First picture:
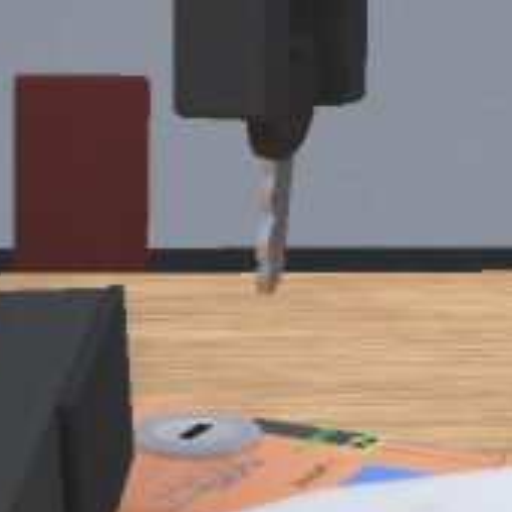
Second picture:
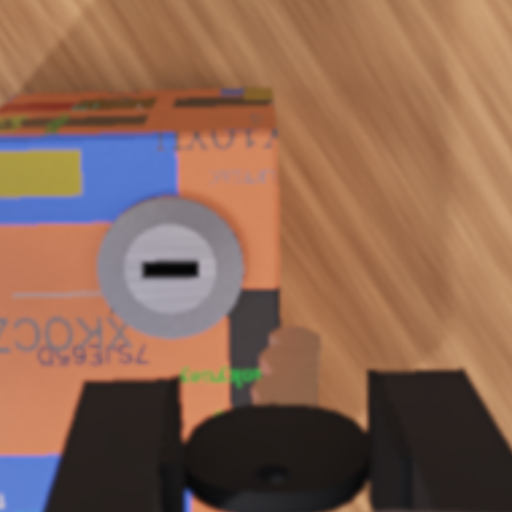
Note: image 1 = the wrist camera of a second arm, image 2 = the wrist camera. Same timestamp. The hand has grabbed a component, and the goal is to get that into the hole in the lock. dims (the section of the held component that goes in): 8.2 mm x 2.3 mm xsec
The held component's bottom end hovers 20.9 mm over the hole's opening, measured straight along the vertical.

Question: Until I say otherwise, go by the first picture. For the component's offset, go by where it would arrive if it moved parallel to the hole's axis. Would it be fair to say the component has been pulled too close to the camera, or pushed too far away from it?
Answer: pushed

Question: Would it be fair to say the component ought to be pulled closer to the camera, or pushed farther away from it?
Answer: pulled

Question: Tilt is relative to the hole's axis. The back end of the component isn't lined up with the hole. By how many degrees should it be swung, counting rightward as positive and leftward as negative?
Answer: -4°

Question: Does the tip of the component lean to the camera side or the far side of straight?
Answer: It leans to the far side, by 7°.

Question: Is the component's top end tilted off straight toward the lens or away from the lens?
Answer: Toward the lens, 7 degrees.
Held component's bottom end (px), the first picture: (266, 292)
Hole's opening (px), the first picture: (195, 431)
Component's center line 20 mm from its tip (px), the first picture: (276, 184)
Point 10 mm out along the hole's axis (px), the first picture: (196, 374)
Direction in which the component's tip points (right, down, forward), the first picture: [-0.10, 0.96, 0.26]
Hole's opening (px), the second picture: (170, 269)
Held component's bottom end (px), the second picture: (292, 333)
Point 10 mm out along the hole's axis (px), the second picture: (166, 286)
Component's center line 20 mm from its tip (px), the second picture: (284, 397)
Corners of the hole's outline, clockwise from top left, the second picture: (141, 260), (198, 259), (199, 277), (141, 279)
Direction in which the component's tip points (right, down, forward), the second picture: [0.09, -0.36, 0.93]
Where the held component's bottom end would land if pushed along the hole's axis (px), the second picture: (288, 292)
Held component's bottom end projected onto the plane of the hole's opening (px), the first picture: (263, 406)

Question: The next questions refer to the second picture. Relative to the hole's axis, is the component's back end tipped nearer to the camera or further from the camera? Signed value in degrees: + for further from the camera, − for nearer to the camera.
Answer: 7
